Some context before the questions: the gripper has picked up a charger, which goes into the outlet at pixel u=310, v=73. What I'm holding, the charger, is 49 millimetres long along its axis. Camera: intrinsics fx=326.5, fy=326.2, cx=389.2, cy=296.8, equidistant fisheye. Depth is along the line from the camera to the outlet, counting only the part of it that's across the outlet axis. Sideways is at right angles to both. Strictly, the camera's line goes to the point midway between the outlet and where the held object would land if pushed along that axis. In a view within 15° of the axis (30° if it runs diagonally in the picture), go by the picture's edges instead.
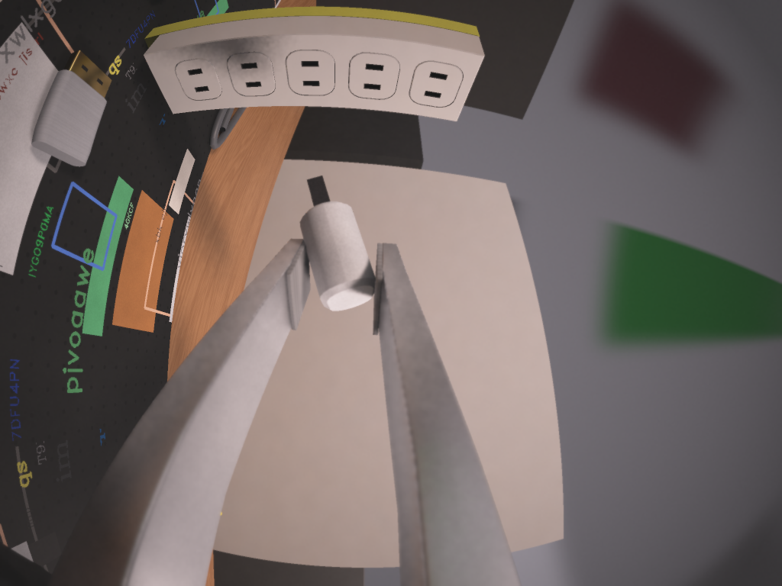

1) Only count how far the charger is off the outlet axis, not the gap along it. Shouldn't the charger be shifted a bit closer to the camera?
Yes

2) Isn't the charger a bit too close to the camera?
No

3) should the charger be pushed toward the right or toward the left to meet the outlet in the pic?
toward the left

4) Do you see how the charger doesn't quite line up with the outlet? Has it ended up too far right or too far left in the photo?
It's ended up too far right.

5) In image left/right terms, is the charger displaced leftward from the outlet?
No

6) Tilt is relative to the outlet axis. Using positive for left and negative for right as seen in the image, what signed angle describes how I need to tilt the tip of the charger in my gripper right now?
-20°
